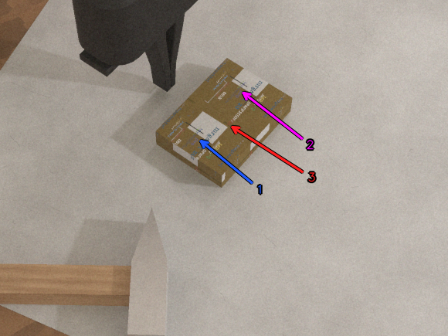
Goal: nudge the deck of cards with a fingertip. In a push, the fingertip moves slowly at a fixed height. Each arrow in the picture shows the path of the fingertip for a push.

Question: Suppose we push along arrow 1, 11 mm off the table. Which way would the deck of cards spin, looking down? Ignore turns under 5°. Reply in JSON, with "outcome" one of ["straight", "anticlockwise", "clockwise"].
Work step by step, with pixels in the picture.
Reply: The push goes from (251, 182) to (201, 141).
In the picture, it goes mostly left.
The center of mass is at (224, 121).
The push's line passes below the center of mass.
Pushing left, below the center of mass, turns it clockwise.
Answer: {"outcome": "clockwise"}
